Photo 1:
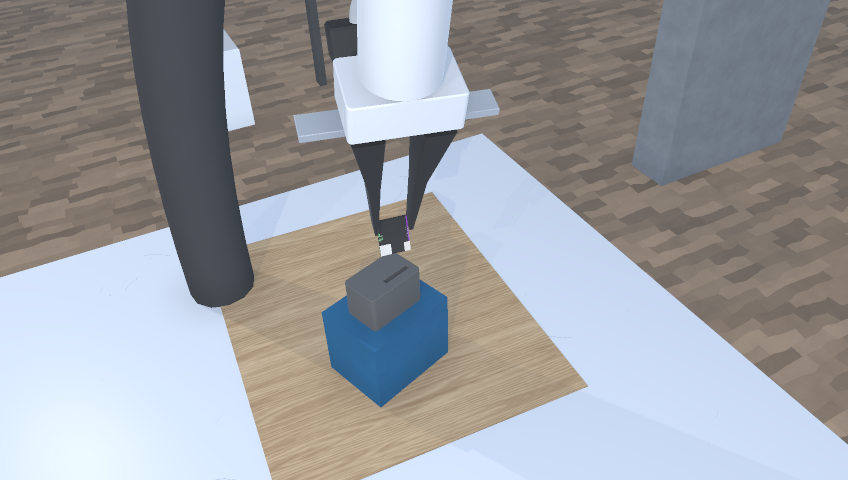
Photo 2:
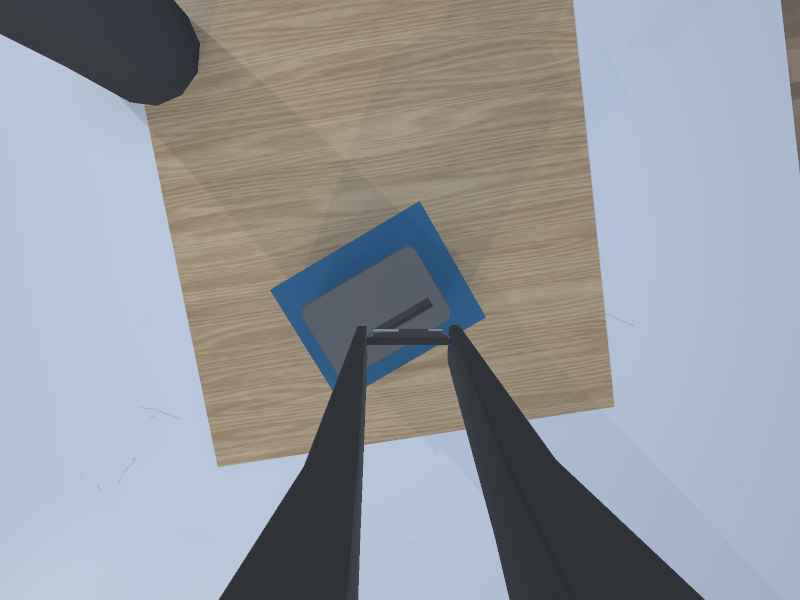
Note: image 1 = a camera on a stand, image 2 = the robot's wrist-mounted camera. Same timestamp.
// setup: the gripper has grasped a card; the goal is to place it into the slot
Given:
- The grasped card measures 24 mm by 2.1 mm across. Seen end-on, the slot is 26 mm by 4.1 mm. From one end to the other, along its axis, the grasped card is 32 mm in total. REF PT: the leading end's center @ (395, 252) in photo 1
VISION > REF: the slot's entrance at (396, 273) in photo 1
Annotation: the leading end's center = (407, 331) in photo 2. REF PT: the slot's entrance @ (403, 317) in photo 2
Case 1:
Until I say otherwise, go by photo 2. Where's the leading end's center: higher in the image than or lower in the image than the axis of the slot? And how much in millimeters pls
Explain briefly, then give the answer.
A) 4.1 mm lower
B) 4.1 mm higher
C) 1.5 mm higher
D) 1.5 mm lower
Leading end at (407, 331), slot at (403, 317)
Gap along the axis ≈ 23.6 mm
Pushed straight in, it lands at (405, 321)
Its miss has a component of 3.6 px down in the image
Scale that way ≈ 2.4 px/mm
Offset = 3.6 / 2.4 = 1.5 mm
Final answer: D

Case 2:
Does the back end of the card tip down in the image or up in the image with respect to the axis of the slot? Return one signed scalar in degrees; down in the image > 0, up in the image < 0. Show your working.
Leading end at (407, 331)
30 mm back along its center line: (408, 340)
If it were straight, that would be at (411, 351)
The difference has a component of 10.5 px up in the image
At about 3.43 px/mm, that's 10.5 / 3.43 = 3.1 mm
Its back end leans asin(3.1 / 30) = 6° that way, so its leading end points down in the image
Final answer: -6

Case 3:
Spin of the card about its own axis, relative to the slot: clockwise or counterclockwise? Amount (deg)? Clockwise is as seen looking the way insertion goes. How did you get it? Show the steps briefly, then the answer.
Across its leading end, its midline runs from (374, 331) to (441, 331)
Matched to the slot, that would run from (378, 348) to (436, 314)
So it's rolled about 30° clockwise
Final answer: 30 degrees clockwise
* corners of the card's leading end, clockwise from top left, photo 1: (380, 255), (410, 248), (410, 249), (381, 256)
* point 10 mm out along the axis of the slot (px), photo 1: (395, 264)
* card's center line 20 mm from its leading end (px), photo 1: (392, 231)
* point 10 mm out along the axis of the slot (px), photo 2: (404, 321)
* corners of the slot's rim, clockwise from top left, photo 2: (373, 329), (428, 297), (433, 306), (378, 337)
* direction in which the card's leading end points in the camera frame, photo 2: [0.02, 0.00, 1.00]
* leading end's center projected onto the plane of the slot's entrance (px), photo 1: (397, 274)
